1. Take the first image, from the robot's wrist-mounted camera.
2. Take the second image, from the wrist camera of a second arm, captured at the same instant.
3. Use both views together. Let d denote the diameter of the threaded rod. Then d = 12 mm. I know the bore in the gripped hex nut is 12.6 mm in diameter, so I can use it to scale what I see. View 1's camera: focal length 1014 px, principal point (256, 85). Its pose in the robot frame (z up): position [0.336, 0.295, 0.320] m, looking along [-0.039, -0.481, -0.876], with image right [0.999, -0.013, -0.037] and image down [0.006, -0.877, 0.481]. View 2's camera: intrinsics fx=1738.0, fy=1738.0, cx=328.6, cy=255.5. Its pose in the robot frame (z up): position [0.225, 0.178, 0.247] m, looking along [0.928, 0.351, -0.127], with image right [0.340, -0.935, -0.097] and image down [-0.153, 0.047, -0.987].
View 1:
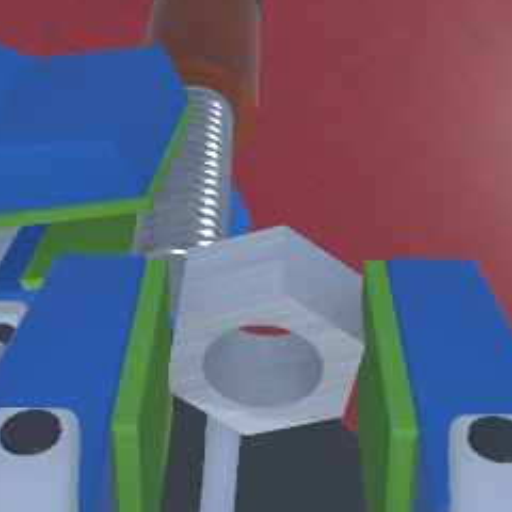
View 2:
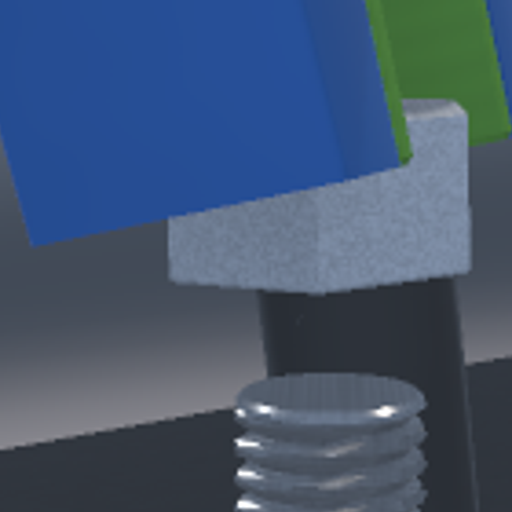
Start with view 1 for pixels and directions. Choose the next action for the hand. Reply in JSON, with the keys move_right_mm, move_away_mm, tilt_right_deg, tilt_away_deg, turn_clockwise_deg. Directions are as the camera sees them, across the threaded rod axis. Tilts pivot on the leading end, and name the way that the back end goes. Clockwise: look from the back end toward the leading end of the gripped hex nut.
{"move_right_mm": -10.7, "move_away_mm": 5.6, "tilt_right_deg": 2, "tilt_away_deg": 1, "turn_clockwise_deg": 0}
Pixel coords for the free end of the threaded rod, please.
(175, 286)
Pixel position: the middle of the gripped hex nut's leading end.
(267, 296)
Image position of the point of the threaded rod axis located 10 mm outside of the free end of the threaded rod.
(168, 352)
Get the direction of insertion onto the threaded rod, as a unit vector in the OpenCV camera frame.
[0.02, -0.56, 0.83]
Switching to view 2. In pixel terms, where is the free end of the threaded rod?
(329, 391)
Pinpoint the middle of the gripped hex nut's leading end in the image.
(320, 263)
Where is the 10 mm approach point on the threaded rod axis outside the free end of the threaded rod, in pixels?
(330, 228)
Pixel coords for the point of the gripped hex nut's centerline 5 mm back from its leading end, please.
(318, 189)
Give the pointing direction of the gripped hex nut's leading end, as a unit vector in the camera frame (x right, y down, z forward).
[0.03, 0.98, 0.17]
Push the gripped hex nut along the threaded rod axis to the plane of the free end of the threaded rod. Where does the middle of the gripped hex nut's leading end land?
(320, 352)
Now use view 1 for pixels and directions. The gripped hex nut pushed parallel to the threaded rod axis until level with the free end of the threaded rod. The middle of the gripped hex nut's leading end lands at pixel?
(267, 258)
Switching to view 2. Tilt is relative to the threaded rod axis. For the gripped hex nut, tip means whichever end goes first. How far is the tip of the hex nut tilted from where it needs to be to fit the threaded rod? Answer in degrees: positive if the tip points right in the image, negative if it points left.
+2°
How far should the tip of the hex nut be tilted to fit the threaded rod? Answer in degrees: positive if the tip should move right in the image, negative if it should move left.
-2°
